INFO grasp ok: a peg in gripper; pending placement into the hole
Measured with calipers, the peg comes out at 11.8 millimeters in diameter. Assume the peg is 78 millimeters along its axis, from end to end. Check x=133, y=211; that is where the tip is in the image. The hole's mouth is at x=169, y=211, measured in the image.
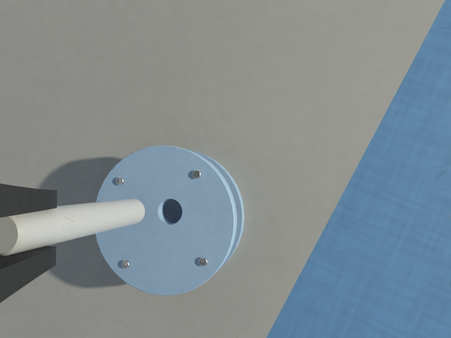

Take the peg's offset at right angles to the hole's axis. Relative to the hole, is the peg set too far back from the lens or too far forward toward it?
Too far back from the lens, 13 mm.
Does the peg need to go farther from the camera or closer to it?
Closer to the camera, by 13 mm.
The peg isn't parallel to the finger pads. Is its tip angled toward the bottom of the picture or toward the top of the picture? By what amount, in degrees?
0°
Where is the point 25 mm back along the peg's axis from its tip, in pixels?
x=105, y=215
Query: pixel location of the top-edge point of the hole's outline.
x=167, y=198
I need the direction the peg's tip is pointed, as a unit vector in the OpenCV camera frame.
[0.21, 0.03, 0.98]
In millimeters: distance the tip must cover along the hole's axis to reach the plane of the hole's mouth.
10 mm
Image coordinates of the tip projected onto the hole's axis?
x=161, y=213
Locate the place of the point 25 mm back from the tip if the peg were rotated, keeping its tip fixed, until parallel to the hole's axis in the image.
x=105, y=216
